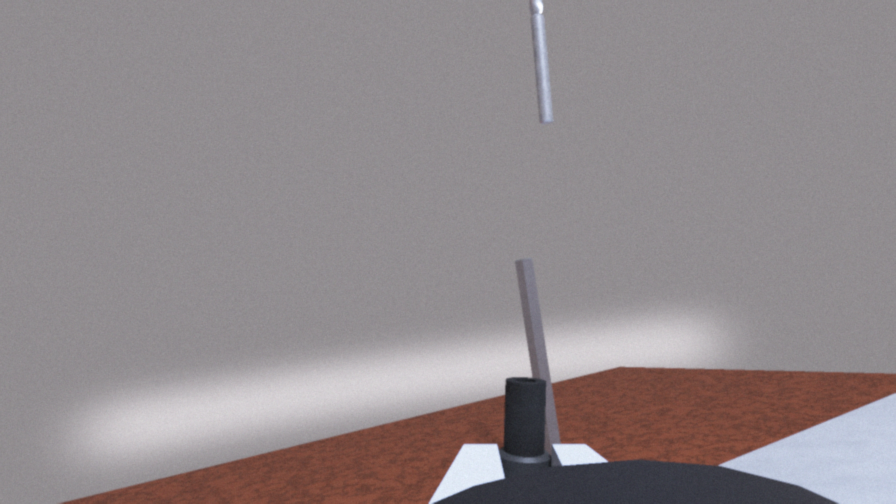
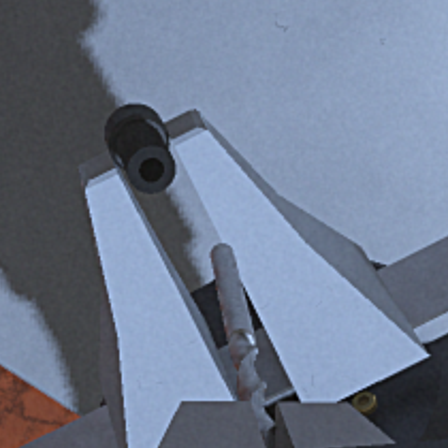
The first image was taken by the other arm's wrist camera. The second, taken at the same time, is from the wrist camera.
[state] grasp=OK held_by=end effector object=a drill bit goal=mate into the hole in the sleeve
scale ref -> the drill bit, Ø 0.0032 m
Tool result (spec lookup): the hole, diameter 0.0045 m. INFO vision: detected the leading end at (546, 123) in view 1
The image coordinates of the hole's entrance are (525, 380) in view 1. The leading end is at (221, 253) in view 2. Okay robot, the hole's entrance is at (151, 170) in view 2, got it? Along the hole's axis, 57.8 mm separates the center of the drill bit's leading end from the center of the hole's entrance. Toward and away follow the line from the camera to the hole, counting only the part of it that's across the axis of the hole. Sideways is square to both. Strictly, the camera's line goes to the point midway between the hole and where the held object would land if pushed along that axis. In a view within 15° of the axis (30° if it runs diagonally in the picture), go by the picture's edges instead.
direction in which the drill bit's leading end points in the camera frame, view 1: [0.07, 0.99, -0.07]
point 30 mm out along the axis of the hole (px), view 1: (529, 241)
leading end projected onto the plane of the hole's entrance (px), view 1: (539, 376)
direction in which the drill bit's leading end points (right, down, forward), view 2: [-0.01, -0.18, 0.98]
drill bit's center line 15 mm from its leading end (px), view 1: (540, 59)

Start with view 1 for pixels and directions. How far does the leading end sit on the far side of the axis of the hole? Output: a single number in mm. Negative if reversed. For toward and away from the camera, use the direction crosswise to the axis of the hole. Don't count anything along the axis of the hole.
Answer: +7

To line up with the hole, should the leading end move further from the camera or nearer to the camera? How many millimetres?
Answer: 7 mm nearer
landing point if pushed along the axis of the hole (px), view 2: (156, 129)
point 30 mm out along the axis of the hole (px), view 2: (180, 231)
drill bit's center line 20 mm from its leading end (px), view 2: (237, 321)

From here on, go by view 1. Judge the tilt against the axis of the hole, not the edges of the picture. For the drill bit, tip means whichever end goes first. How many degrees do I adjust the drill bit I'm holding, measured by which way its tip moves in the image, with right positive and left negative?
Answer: -6°

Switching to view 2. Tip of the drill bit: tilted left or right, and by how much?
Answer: Right by 6°

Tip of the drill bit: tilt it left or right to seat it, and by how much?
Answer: Left by 6°
